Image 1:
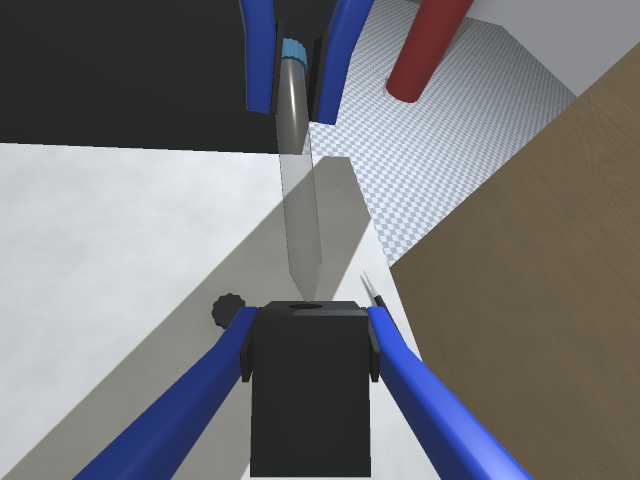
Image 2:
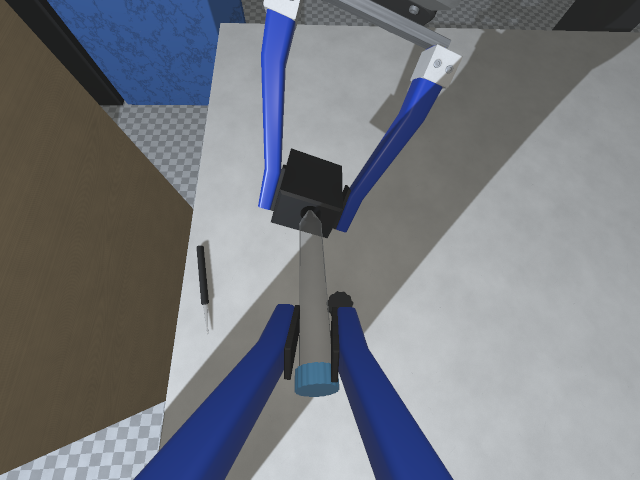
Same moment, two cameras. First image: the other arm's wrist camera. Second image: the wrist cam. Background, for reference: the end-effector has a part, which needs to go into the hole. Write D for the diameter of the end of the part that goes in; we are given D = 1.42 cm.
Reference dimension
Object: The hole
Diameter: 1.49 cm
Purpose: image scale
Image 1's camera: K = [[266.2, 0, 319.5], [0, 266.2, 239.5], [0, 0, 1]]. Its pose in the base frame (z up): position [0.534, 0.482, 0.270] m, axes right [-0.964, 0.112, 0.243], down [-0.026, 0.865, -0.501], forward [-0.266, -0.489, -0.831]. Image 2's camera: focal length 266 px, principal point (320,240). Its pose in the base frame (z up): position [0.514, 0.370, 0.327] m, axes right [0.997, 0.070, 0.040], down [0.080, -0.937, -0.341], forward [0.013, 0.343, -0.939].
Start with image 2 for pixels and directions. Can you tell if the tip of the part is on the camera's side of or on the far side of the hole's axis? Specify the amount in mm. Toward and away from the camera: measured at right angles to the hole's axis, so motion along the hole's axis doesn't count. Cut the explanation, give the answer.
Camera's side, 4 mm

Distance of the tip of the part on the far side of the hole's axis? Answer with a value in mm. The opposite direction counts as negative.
-4

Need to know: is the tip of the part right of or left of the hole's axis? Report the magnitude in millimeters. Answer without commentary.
Left, 1 mm

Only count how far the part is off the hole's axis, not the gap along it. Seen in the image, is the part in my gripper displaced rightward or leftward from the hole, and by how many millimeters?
Leftward, 1 mm

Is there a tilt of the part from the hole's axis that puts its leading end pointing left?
Yes

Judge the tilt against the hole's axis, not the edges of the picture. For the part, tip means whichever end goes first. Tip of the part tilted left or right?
Left
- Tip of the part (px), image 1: (309,301)
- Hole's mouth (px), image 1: (305,306)
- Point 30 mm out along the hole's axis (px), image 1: (305,237)
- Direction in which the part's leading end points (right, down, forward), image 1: [0.10, 0.99, -0.07]
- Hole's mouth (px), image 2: (310,214)
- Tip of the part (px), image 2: (309,212)
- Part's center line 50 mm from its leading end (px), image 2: (312,270)
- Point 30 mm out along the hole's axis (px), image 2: (307,245)
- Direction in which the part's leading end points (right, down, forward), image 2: [-0.05, -0.71, 0.70]
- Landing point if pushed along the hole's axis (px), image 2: (310,209)
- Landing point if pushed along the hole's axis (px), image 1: (309,307)
